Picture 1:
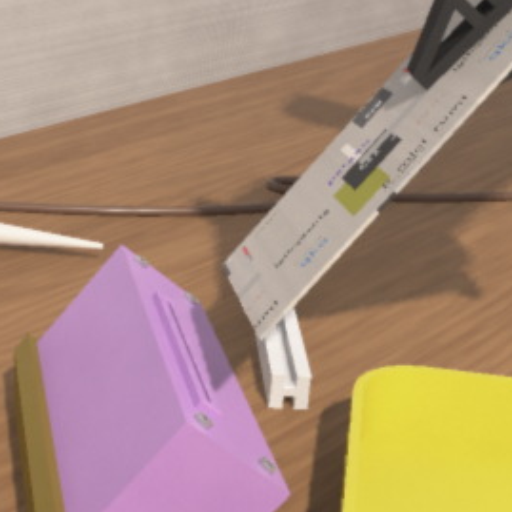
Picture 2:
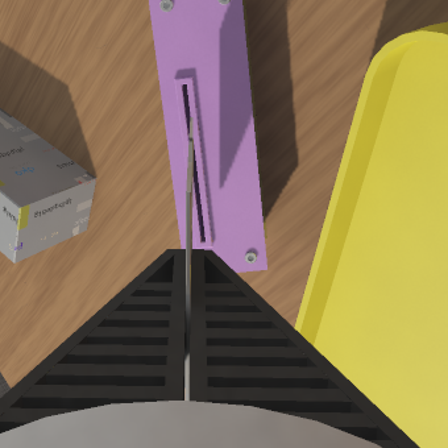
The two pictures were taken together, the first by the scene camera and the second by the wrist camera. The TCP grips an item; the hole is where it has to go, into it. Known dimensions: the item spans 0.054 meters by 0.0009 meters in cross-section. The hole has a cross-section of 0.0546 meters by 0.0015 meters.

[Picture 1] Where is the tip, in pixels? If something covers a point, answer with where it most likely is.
(239, 299)

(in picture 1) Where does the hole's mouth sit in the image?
(187, 346)

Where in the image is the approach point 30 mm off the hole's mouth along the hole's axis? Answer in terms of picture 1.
(274, 249)

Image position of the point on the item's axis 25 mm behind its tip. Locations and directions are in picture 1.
(316, 215)

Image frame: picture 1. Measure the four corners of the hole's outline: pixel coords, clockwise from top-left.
(166, 298), (171, 302), (212, 402), (207, 398)

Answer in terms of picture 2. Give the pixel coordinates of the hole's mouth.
(194, 166)

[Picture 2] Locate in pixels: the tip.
(191, 203)

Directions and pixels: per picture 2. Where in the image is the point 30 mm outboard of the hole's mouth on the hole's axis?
(192, 193)

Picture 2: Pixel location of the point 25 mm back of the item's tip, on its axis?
(190, 228)

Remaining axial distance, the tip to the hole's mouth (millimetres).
17 mm

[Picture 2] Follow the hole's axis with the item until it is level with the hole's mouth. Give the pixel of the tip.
(192, 186)

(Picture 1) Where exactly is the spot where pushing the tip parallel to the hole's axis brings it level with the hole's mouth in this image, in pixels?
(188, 356)

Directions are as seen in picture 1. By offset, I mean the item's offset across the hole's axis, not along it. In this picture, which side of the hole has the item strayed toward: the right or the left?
It has strayed toward the right.

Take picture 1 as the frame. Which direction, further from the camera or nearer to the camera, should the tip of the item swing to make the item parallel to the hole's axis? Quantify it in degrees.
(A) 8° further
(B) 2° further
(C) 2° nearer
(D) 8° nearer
B

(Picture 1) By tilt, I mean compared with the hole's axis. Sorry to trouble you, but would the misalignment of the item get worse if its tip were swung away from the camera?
No

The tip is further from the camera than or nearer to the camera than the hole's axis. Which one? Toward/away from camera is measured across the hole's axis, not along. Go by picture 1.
nearer

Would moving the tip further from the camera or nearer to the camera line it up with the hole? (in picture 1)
further

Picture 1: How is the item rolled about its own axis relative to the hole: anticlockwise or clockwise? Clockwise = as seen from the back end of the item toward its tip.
clockwise

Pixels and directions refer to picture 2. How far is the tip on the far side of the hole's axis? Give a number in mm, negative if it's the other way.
7

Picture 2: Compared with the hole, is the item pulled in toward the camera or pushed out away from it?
Pushed out
